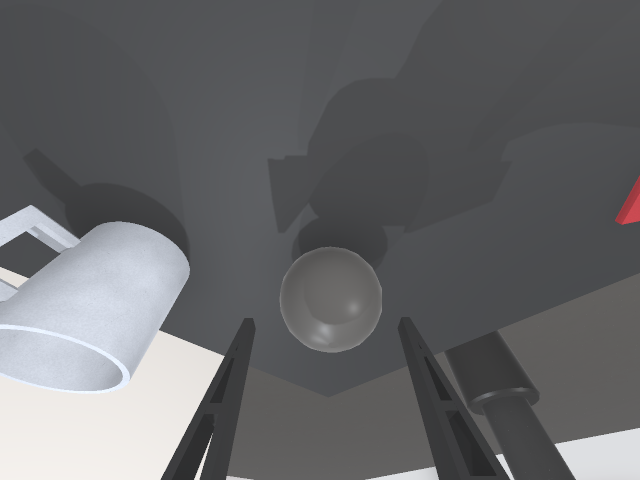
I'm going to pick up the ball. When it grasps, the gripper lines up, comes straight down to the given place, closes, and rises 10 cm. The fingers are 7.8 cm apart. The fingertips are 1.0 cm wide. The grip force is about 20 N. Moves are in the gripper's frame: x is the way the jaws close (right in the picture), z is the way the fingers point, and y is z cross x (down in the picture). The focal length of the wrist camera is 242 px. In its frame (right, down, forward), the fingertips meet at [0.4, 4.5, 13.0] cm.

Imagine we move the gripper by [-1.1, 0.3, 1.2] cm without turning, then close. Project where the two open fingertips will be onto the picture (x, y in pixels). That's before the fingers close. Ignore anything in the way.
[240, 308] and [375, 308]

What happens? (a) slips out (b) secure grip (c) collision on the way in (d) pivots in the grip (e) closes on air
c
